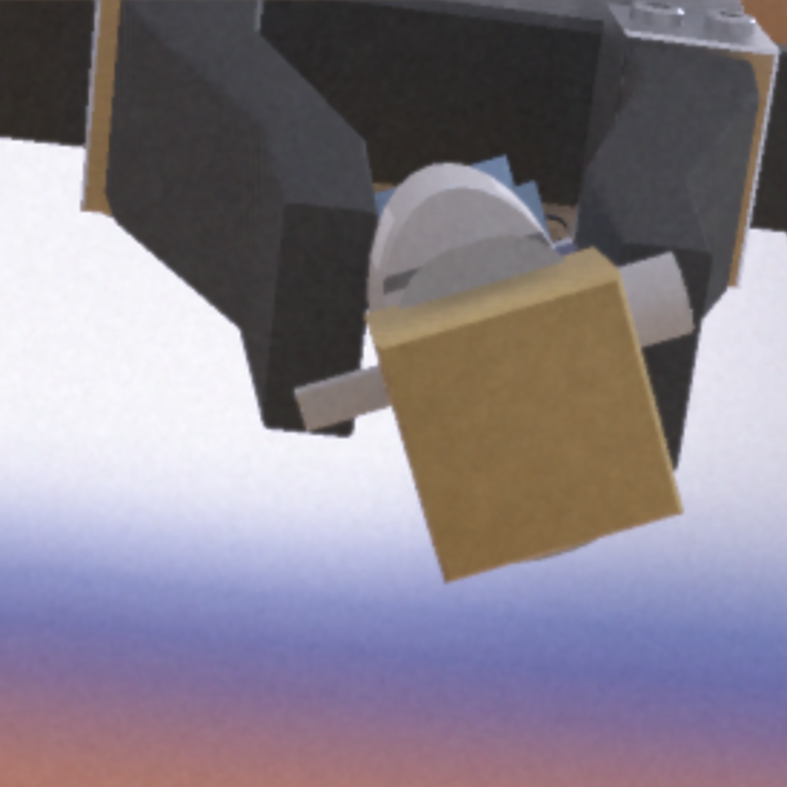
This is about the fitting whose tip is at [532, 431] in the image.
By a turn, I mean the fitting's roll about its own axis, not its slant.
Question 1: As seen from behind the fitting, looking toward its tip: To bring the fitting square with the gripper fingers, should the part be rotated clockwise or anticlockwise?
Anticlockwise
